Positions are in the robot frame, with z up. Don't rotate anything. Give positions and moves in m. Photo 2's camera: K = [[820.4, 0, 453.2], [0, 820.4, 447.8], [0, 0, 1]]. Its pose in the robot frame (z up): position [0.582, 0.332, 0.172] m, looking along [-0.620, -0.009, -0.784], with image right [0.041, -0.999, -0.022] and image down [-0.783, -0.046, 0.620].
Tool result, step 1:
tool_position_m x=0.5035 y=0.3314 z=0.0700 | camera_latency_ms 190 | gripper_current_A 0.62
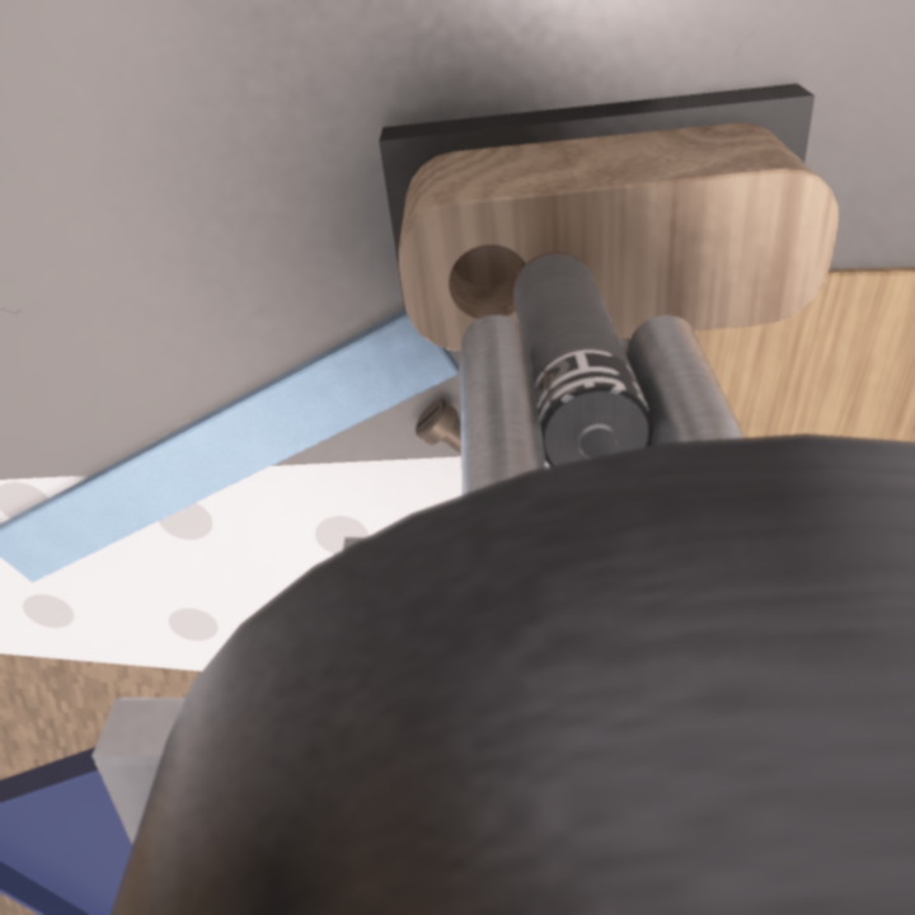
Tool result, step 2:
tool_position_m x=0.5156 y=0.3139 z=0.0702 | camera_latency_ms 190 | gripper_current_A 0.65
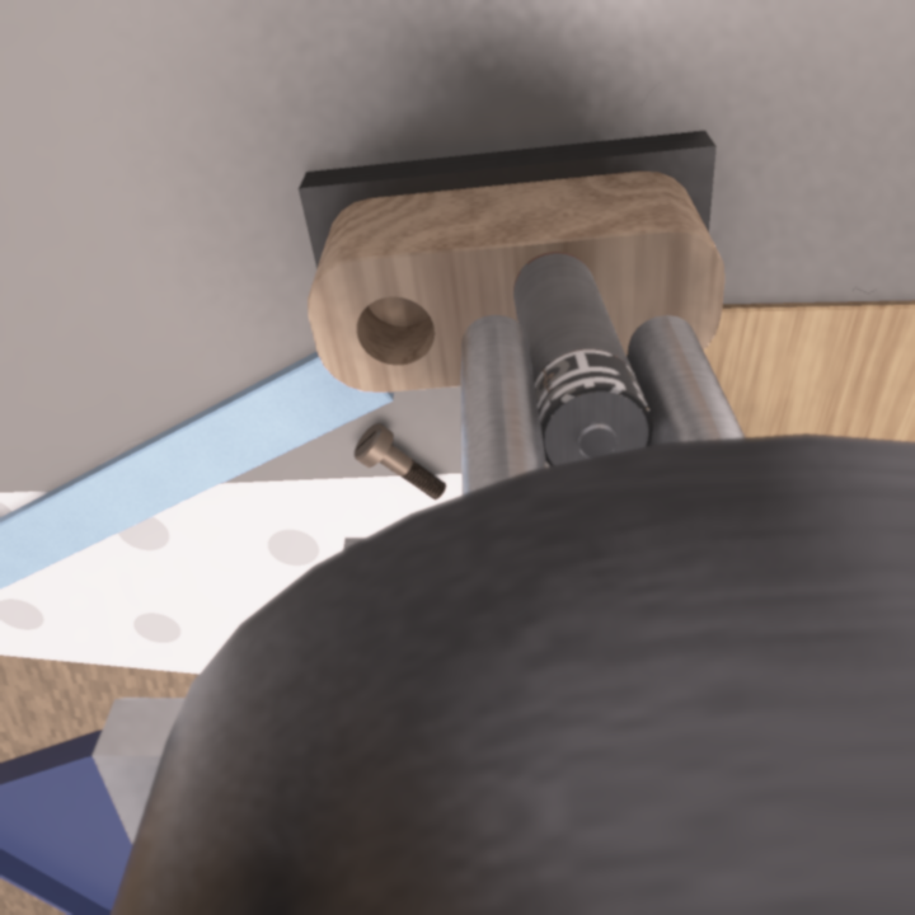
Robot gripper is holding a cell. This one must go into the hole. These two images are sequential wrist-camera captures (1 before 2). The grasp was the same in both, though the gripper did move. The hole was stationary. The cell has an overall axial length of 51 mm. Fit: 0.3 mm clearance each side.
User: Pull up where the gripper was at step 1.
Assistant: x=0.5035 y=0.3314 z=0.0700
